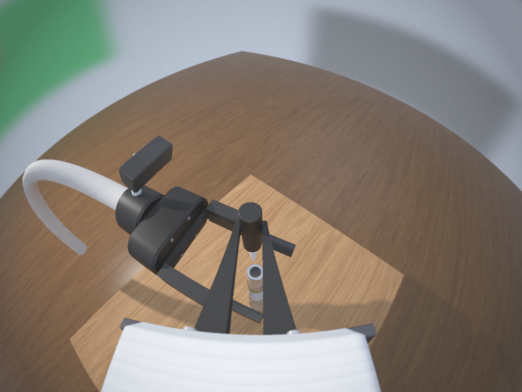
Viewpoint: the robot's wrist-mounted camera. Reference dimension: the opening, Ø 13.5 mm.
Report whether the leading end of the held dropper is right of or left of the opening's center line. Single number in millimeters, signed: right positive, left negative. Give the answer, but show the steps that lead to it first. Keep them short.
Tip at (253, 260), opening at (255, 272)
Gap along the axis ≈ 40.3 mm
Pushed straight in, it lands at (254, 272)
Its miss has a component of 0.8 px left
Scale that way ≈ 0.88 px/mm
Offset = 0.8 / 0.88 = 0.9 mm
Final answer: -0.9
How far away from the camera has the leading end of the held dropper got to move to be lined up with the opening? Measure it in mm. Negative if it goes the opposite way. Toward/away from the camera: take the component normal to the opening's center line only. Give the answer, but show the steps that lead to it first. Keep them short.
Tip at (253, 260), opening at (255, 272)
Gap along the axis ≈ 40.3 mm
Pushed straight in, it lands at (254, 272)
Its miss has a component of 0.6 px towards the camera
Scale that way ≈ 0.83 px/mm
Offset = 0.6 / 0.83 = 0.7 mm
Final answer: 0.7
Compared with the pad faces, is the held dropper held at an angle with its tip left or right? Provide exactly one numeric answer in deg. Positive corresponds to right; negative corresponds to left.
0
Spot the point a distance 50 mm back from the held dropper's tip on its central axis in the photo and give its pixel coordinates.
(251, 236)
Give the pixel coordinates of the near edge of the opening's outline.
(255, 277)
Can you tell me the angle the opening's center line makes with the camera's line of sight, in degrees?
18°
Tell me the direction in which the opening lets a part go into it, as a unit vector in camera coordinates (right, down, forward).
[0.00, 0.61, 0.80]
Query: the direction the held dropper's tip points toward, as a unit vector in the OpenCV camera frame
[0.00, 0.61, 0.80]
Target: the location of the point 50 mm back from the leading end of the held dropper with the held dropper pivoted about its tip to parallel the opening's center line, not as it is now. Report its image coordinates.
(251, 236)
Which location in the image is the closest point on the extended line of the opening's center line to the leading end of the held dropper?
(254, 259)
